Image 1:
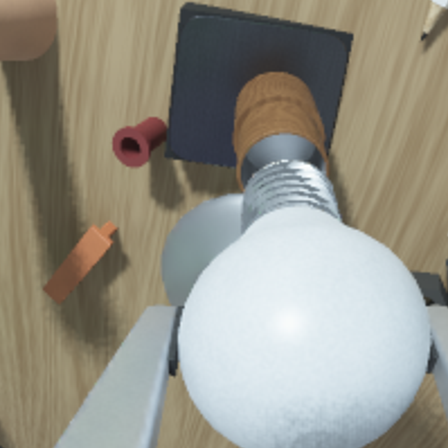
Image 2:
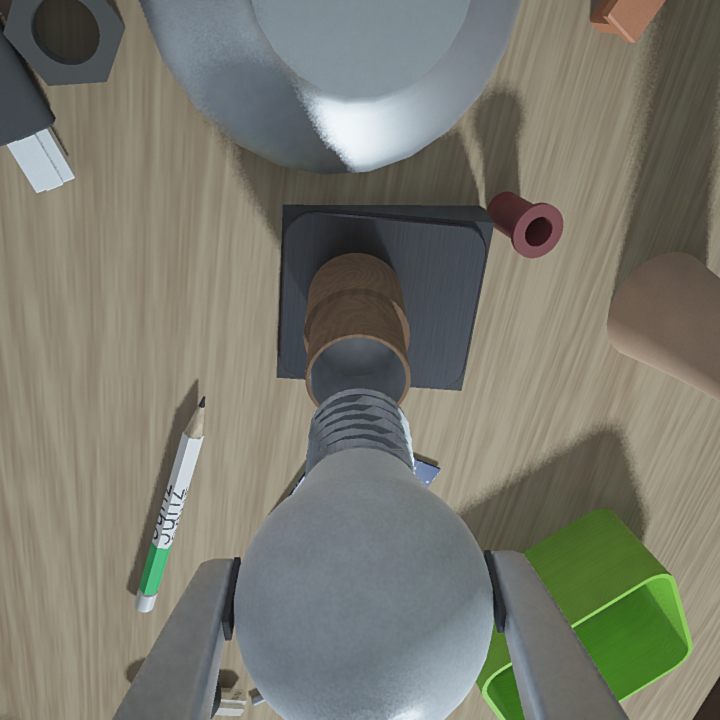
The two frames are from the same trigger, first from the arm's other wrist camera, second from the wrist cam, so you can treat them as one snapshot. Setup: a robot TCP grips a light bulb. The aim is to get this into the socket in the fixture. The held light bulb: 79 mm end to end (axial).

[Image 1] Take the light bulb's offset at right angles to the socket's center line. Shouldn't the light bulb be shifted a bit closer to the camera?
No
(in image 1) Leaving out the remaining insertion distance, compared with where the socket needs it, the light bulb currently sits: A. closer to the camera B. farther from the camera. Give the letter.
A
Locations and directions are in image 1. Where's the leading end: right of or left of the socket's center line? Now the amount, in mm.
Right, 0.4 mm
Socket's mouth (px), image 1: [283, 173]
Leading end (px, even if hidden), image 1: [287, 198]
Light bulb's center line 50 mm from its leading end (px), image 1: [302, 322]
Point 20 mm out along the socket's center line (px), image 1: [287, 205]
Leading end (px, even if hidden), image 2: [359, 428]
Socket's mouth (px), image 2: [357, 380]
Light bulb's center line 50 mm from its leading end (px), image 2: [363, 578]
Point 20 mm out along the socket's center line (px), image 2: [359, 420]
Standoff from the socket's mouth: 20.1 mm
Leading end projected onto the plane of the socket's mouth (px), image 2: [358, 387]
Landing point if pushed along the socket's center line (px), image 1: [283, 166]
